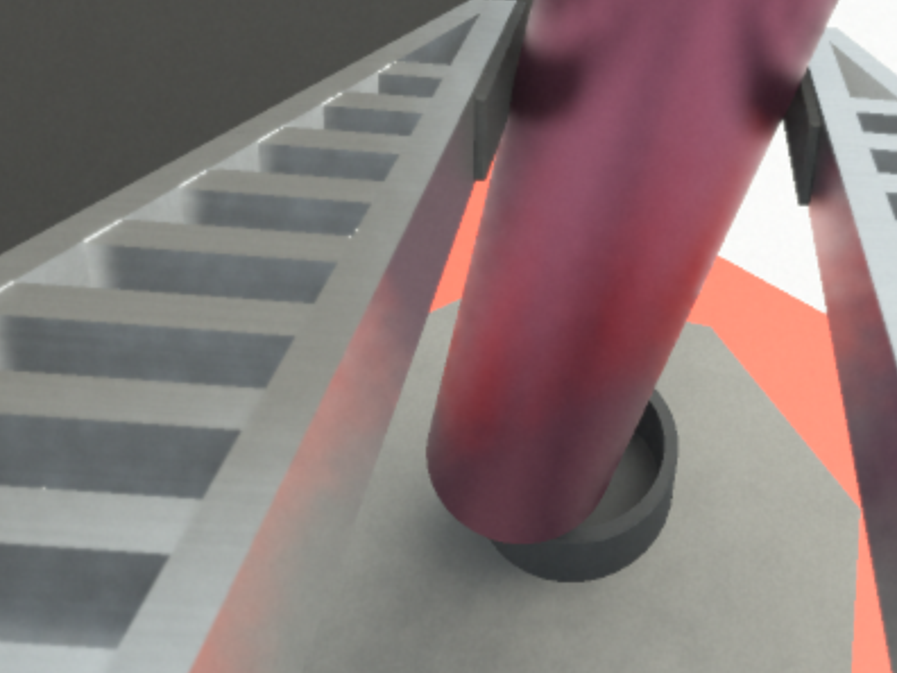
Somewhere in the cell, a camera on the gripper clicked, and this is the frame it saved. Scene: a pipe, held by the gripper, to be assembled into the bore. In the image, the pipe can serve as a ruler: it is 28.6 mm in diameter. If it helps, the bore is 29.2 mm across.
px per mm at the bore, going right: 6.1
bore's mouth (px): (576, 442)
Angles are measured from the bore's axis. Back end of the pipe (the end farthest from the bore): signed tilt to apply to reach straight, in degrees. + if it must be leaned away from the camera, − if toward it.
1.5°
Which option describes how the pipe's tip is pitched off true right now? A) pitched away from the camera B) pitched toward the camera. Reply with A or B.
A
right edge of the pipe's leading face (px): (611, 455)
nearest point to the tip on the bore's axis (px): (577, 410)
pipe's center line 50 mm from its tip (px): (592, 249)
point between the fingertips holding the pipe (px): (654, 47)
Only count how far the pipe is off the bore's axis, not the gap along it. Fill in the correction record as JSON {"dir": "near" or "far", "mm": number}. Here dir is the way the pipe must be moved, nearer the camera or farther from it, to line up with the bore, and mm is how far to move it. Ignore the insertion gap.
{"dir": "far", "mm": 6.6}
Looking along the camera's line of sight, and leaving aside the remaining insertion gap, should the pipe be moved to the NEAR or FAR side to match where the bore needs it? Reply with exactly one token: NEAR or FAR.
FAR
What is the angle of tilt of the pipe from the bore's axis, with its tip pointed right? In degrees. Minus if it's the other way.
-11.2
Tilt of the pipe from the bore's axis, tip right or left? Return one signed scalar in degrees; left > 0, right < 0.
11.2
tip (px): (521, 451)
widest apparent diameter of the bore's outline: 178 px
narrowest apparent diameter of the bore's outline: 161 px
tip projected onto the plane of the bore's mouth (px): (522, 482)
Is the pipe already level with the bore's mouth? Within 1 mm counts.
no
